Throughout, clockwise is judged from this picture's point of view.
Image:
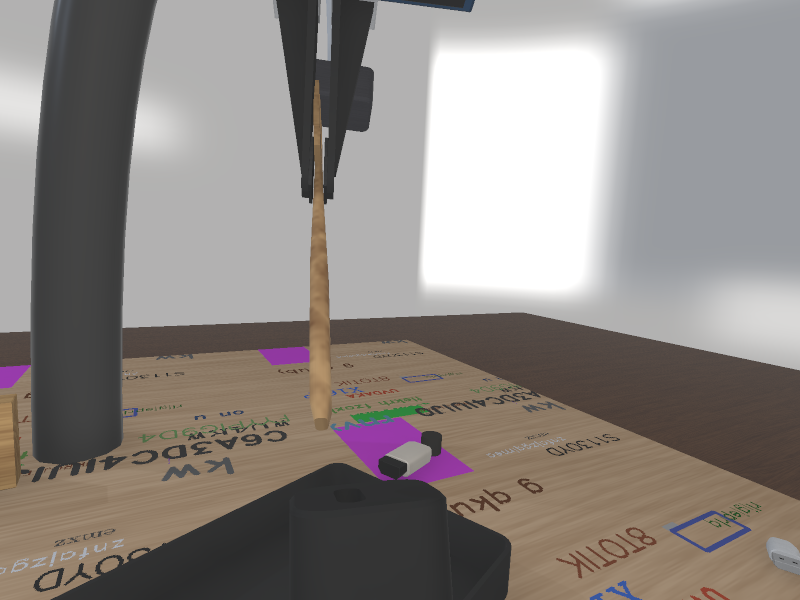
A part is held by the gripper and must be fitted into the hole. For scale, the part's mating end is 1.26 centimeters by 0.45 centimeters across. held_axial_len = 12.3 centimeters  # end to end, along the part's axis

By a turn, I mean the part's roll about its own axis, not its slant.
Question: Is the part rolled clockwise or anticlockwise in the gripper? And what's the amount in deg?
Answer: 3 degrees anticlockwise
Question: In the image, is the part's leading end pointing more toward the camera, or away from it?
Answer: Toward
